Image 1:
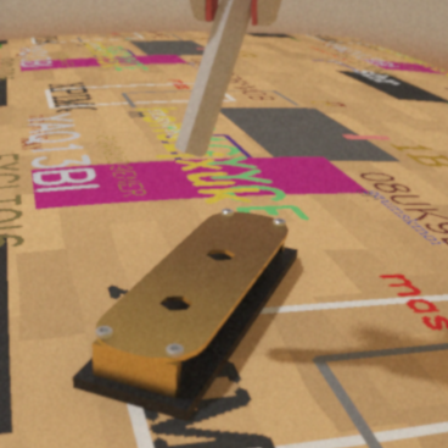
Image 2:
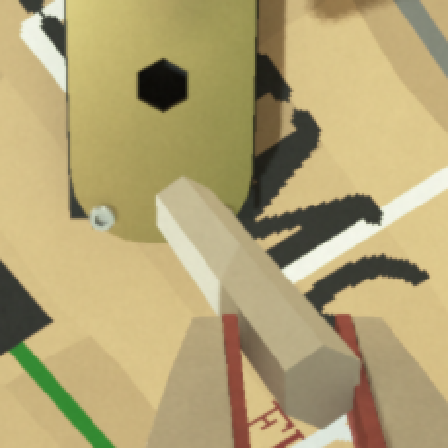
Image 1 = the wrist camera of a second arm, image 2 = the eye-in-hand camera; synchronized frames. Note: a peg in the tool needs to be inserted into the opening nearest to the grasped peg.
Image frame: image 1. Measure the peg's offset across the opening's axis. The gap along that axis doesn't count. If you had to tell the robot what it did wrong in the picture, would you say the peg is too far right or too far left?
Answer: I'd say it's too far right.
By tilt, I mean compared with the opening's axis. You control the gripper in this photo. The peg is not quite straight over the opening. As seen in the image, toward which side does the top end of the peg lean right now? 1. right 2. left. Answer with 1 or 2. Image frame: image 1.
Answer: 1
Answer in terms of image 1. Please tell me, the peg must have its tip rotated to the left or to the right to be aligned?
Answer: To the right.
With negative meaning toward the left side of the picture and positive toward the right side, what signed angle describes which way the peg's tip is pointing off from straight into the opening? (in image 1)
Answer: -16°
